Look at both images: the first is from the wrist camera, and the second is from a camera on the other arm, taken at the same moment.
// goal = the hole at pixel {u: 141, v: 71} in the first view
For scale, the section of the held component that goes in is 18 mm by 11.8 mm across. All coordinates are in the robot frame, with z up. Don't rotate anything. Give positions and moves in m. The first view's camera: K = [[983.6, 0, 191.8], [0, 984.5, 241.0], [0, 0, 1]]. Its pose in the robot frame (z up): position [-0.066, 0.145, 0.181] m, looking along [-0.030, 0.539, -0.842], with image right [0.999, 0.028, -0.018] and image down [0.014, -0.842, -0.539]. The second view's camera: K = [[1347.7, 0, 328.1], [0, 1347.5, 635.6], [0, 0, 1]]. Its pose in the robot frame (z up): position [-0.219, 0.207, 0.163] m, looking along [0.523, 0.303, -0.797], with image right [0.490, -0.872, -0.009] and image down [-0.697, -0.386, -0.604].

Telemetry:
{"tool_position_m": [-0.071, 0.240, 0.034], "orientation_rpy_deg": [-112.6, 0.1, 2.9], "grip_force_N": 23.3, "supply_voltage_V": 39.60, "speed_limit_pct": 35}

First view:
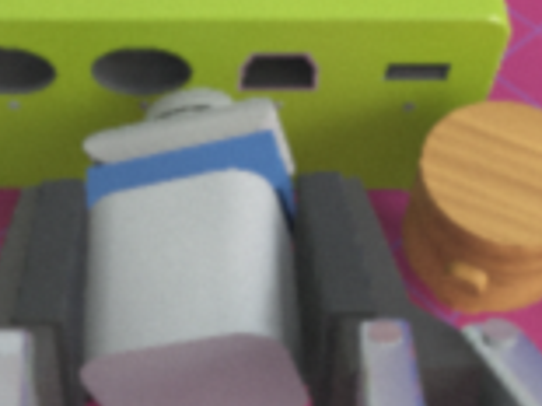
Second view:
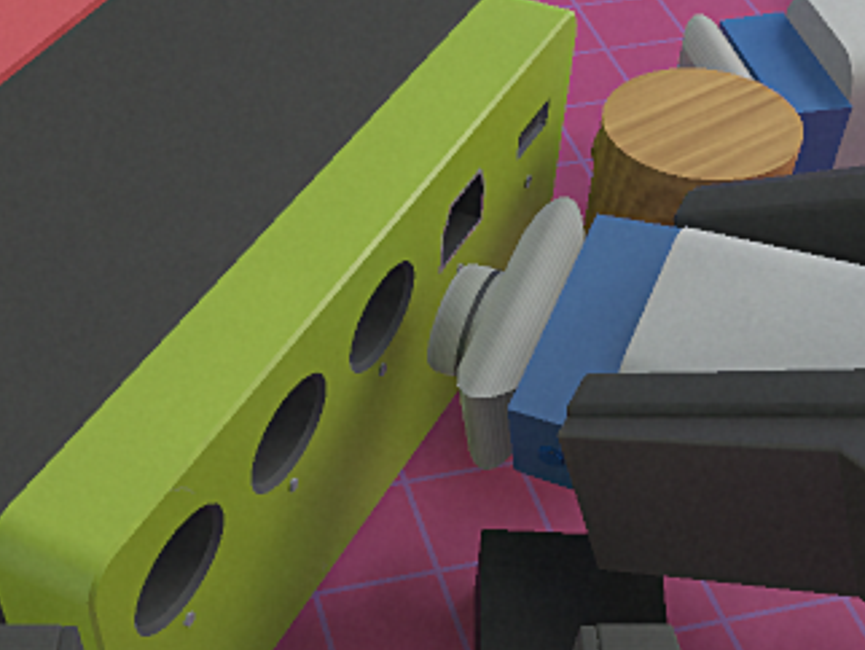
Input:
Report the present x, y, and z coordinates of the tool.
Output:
[-0.071, 0.240, 0.034]
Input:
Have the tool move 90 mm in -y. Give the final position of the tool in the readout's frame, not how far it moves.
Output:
[-0.071, 0.150, 0.034]
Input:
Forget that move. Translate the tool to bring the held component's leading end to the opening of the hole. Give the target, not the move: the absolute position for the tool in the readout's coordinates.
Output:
[-0.080, 0.246, 0.038]
